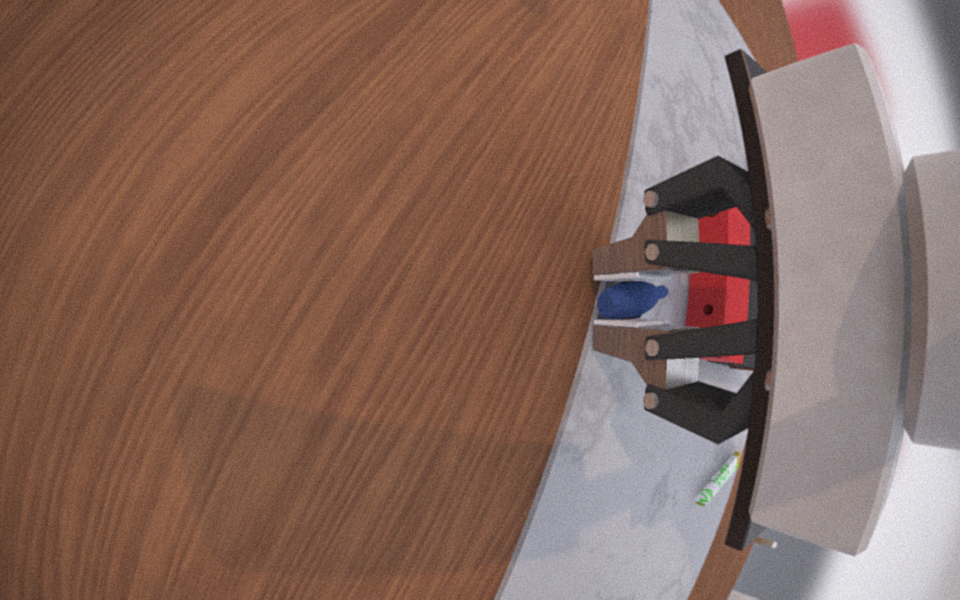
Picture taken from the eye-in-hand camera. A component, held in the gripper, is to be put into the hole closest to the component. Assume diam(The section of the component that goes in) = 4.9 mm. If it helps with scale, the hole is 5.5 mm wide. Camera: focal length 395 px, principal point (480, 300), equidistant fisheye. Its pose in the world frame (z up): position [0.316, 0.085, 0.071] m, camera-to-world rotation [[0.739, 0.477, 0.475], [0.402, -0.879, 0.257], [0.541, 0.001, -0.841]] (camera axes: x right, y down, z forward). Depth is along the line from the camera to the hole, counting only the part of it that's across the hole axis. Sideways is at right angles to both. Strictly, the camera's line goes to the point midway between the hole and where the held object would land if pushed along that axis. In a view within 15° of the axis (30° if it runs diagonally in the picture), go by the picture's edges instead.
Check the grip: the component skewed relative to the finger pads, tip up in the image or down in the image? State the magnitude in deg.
Up, 9°

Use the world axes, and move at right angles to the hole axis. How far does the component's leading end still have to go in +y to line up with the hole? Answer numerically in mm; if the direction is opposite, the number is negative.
0

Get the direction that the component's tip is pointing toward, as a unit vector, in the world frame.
[0.78, 0.61, 0.15]

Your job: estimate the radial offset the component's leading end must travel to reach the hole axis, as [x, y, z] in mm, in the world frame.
[0.0, 0.1, 1.3]

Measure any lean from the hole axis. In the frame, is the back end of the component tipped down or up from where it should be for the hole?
down

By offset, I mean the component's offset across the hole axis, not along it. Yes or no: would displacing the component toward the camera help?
Yes
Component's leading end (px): (665, 290)
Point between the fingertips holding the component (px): (611, 299)
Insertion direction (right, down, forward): [0.82, 0.20, 0.53]
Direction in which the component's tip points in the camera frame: [0.90, -0.16, 0.41]
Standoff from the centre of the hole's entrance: 38 mm
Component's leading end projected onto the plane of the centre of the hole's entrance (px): (705, 309)
